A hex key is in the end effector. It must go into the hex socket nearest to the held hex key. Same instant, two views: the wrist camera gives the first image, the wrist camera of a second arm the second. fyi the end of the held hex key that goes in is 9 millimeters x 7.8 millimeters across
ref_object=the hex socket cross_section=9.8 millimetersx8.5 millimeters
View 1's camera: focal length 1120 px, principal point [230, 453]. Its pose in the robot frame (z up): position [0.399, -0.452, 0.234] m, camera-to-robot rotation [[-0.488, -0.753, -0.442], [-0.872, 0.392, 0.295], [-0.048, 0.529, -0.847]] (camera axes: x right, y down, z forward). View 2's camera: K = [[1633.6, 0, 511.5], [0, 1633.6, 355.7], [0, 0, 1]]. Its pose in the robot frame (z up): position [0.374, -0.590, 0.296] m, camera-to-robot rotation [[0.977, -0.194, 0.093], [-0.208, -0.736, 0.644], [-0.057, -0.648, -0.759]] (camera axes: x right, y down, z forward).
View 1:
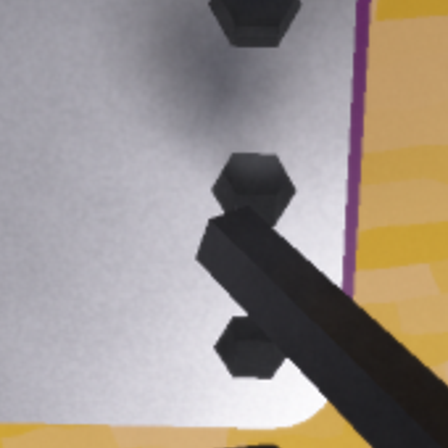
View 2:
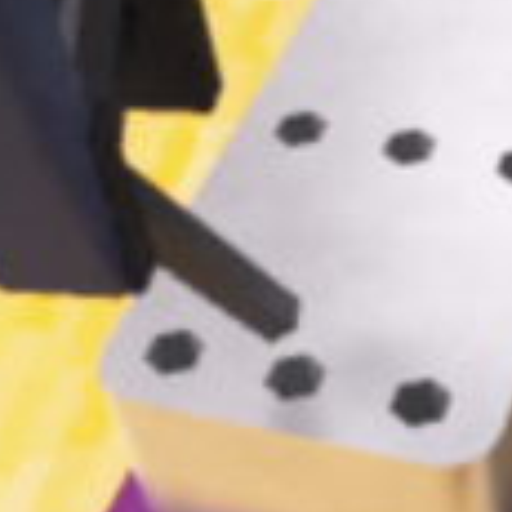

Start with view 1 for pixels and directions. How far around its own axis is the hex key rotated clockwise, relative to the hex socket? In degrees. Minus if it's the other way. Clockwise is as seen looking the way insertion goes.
-9.4

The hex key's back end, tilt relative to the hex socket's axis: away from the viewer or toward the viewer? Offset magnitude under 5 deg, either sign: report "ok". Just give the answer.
ok

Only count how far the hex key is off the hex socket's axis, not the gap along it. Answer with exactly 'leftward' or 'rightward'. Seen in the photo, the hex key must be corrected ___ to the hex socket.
rightward

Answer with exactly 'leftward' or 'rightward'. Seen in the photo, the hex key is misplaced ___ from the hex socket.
leftward

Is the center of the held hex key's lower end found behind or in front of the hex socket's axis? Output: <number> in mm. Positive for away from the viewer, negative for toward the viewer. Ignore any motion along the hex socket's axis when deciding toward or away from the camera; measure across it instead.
2.2

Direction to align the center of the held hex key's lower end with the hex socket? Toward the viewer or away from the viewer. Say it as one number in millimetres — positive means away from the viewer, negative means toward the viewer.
-2.2
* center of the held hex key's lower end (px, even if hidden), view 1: [231, 242]
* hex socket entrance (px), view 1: [253, 190]
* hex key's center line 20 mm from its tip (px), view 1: [318, 328]
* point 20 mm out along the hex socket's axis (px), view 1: [247, 257]
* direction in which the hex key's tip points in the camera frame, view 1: [-0.40, -0.54, 0.74]
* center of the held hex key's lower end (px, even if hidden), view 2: [275, 315]
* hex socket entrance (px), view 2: [295, 376]
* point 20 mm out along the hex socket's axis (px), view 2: [272, 285]
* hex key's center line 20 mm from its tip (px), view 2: [218, 273]
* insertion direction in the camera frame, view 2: [0.06, 0.65, 0.76]
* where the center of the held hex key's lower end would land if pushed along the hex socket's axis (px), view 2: [287, 364]
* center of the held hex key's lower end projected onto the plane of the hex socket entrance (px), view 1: [236, 207]
